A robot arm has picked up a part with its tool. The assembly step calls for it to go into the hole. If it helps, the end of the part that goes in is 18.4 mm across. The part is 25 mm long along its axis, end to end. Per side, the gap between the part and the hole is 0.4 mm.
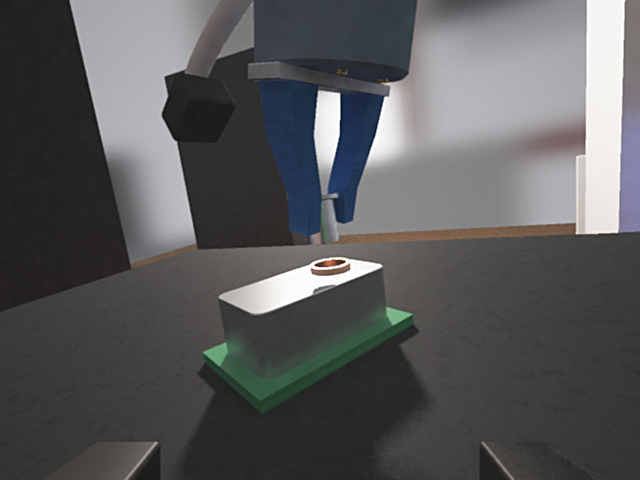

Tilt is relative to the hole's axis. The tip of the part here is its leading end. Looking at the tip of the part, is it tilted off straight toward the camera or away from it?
Toward

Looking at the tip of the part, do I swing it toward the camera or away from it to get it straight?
Away

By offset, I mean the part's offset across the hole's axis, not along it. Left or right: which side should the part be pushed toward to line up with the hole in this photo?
right

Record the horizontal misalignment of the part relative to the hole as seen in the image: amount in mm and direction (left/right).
2.7 mm left
